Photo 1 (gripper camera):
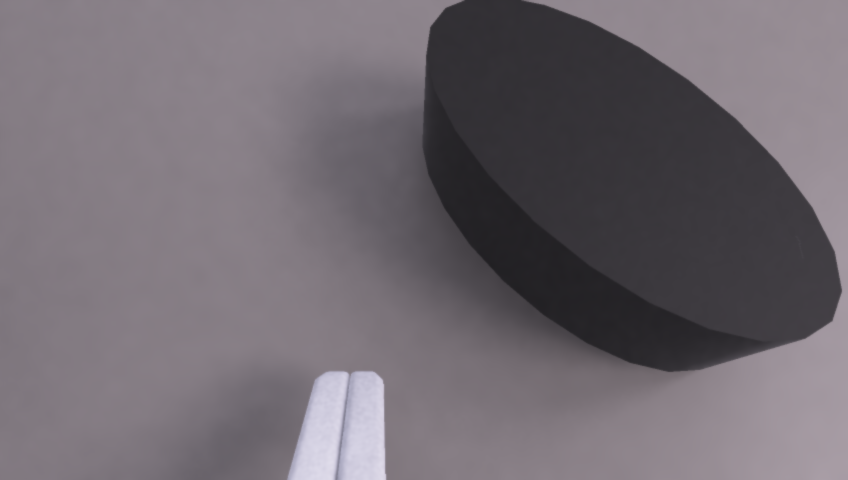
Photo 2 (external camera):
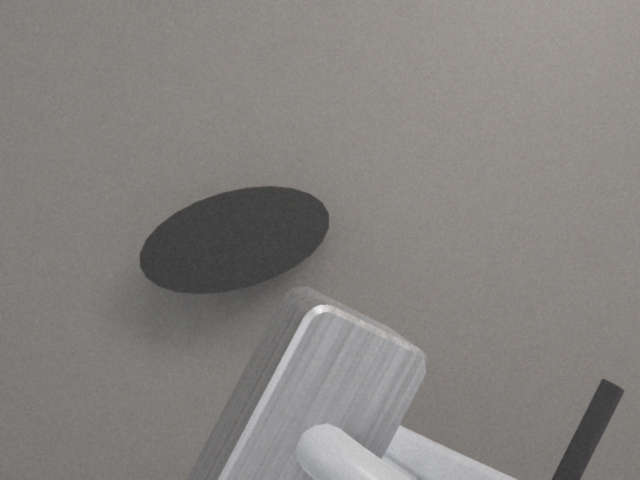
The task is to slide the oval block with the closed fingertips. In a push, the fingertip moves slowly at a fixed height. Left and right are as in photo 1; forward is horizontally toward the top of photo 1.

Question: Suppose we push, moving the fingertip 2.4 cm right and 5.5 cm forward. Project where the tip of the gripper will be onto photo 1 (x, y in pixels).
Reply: [482, 109]

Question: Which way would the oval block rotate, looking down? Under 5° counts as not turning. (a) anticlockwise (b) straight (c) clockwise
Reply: c

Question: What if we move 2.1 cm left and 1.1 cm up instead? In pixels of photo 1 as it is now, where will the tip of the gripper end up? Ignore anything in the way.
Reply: [196, 373]

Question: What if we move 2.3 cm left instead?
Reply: [213, 383]

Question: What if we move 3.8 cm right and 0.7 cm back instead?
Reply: [586, 427]
